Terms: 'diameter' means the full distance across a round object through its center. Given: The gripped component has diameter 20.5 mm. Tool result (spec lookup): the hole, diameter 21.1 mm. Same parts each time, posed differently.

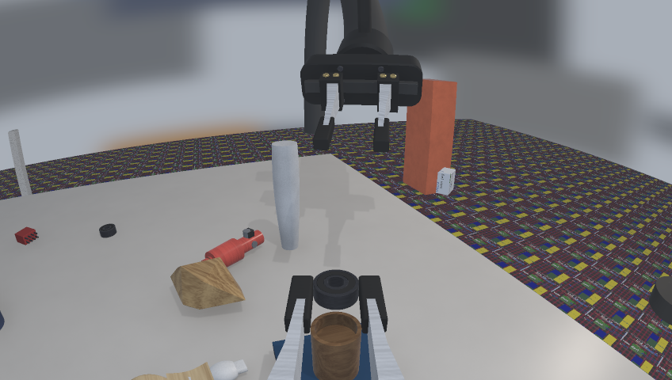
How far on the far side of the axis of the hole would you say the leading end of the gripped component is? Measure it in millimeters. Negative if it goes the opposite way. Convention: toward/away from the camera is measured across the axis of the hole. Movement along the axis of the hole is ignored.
0.0
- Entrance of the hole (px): (336, 327)
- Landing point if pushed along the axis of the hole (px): (336, 327)

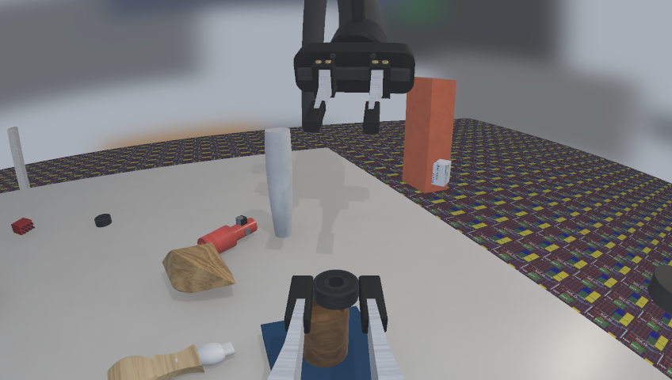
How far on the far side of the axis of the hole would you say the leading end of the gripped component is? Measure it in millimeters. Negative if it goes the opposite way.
-3.6
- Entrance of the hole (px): (323, 306)
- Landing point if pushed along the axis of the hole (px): (336, 311)

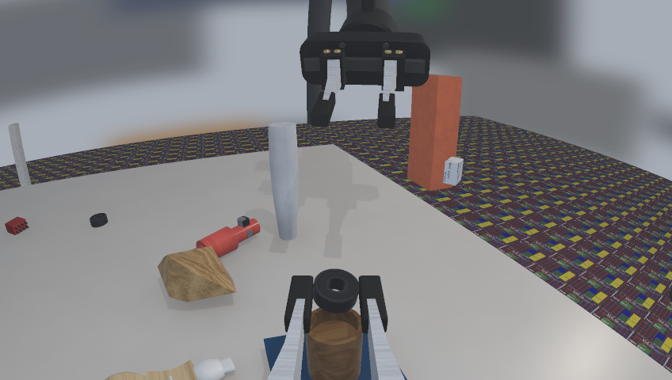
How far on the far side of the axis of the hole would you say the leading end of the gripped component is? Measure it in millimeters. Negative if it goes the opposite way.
16.4
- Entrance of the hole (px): (334, 323)
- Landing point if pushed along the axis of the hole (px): (334, 299)

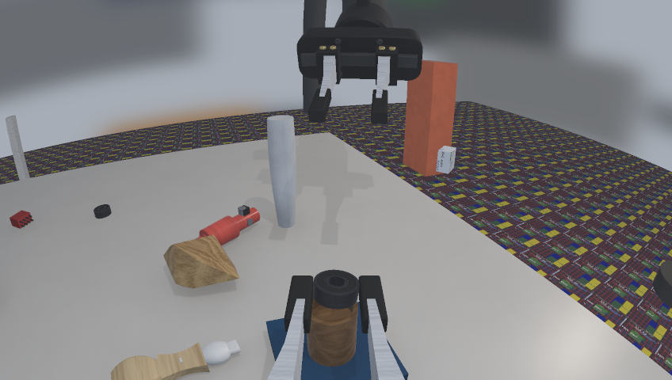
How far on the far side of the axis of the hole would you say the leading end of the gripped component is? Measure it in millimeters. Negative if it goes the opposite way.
-0.1
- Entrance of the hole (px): (331, 306)
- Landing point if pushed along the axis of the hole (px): (335, 306)

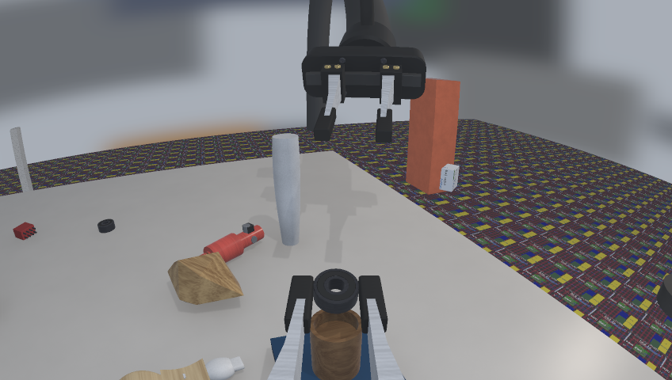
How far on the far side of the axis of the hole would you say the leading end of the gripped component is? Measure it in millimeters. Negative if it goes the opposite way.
5.4
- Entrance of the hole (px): (336, 323)
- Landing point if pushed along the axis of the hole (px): (335, 316)
